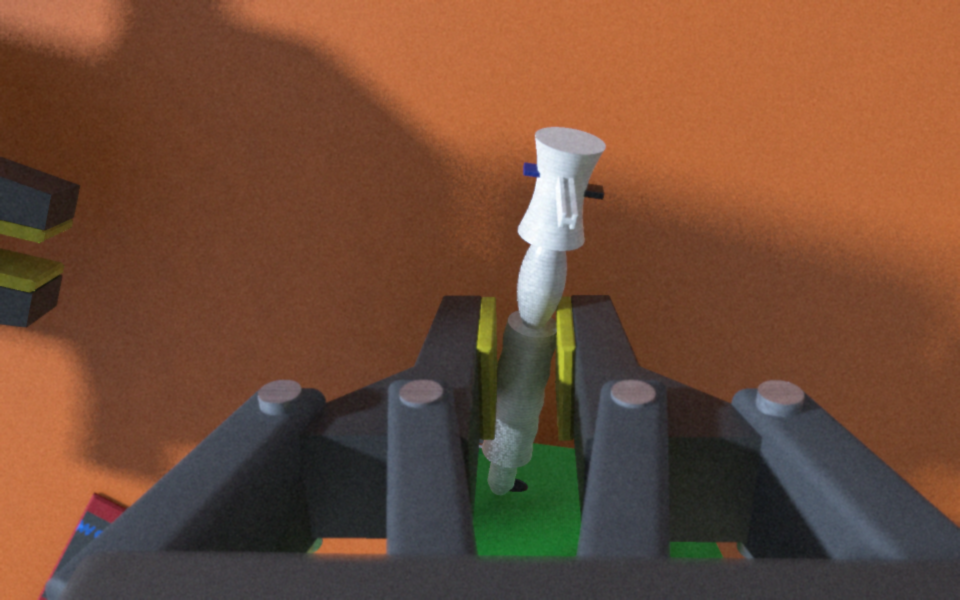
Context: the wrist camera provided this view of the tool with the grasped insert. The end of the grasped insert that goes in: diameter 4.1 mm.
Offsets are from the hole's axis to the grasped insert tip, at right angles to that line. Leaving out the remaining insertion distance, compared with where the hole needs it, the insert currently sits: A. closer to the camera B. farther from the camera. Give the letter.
A
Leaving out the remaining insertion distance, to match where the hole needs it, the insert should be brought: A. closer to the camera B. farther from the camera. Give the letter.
B
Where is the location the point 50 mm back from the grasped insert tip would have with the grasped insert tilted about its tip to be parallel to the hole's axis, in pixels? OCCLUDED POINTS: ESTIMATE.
(550, 160)
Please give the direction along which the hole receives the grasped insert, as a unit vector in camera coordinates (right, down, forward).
[-0.14, 0.96, 0.24]
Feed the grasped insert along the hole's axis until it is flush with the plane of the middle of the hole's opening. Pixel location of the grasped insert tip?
(497, 500)
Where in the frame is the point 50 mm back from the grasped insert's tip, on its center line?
(560, 188)
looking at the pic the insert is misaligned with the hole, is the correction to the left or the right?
to the right
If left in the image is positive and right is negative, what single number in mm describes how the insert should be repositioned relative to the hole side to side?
-2.0 mm
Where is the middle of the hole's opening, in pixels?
(512, 484)
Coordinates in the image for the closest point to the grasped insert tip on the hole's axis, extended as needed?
(514, 473)
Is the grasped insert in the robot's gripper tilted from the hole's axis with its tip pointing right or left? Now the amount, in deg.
Left, 2°
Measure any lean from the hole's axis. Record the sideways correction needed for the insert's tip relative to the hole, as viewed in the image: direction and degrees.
Right, 2°
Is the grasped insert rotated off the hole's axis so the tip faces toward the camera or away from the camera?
Away
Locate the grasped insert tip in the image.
(499, 489)
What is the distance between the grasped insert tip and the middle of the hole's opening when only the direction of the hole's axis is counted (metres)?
0.0019 m
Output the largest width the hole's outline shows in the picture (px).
29 px
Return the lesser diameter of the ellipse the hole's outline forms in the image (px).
13 px
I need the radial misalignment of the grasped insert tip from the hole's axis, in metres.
0.0067 m
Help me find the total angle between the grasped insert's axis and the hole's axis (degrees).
17°
